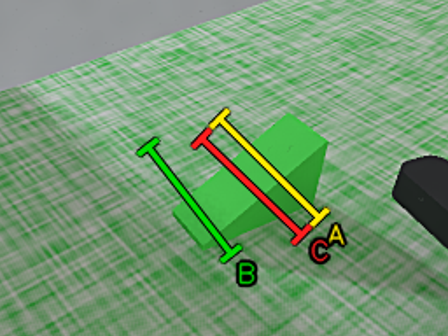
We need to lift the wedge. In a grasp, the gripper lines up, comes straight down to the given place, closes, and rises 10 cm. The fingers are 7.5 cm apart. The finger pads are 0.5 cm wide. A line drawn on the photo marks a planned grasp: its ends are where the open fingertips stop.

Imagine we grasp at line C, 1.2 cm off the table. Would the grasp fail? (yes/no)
no
